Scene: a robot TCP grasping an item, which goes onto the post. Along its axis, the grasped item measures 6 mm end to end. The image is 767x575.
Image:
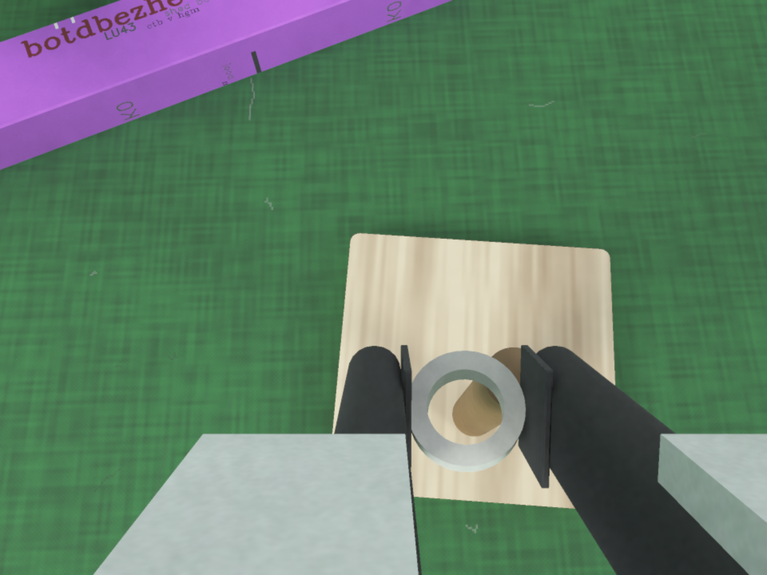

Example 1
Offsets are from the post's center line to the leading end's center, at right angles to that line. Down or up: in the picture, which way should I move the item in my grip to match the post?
up

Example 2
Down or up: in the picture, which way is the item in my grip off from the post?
down

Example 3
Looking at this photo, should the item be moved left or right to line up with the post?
It should be moved right.

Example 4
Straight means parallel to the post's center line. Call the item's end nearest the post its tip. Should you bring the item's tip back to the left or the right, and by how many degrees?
The left, 5°

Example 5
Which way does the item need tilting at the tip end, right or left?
Left

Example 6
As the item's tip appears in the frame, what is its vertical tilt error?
Tip tilted down

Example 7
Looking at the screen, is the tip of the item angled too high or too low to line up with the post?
Too low
